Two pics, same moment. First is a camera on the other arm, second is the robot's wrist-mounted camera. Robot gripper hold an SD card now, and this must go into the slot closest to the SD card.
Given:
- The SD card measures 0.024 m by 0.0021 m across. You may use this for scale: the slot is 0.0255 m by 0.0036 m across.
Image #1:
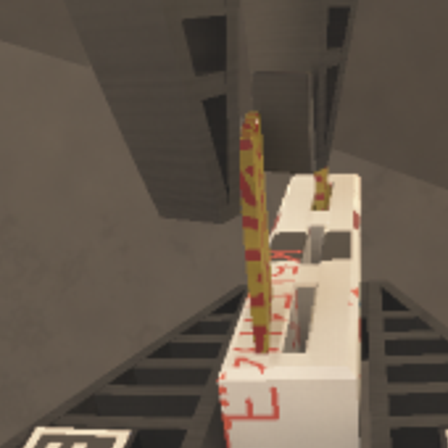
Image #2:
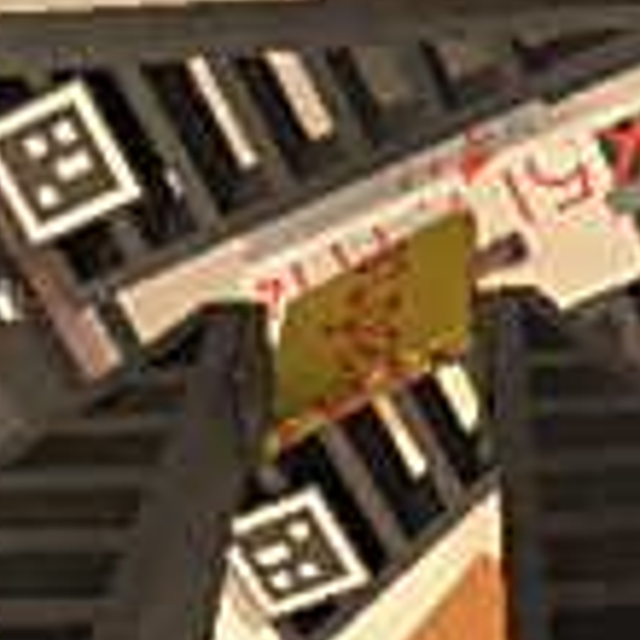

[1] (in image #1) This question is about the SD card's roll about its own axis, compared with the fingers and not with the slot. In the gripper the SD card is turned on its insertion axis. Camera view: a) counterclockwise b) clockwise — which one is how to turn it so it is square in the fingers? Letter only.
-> b
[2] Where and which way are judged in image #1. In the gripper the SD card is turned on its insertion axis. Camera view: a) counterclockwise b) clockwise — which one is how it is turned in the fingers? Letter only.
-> a
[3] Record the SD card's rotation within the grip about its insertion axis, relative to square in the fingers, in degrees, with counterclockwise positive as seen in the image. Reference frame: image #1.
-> +27°
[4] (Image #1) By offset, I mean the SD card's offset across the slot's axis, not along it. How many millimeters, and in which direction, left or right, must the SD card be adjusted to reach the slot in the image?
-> 5.9 mm, right
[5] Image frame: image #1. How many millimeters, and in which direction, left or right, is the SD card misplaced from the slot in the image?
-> 5.9 mm, left
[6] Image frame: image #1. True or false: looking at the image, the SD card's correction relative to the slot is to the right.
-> True
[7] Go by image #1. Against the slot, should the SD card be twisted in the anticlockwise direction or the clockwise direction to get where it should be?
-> clockwise
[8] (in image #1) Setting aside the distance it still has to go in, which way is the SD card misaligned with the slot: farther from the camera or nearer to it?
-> Nearer
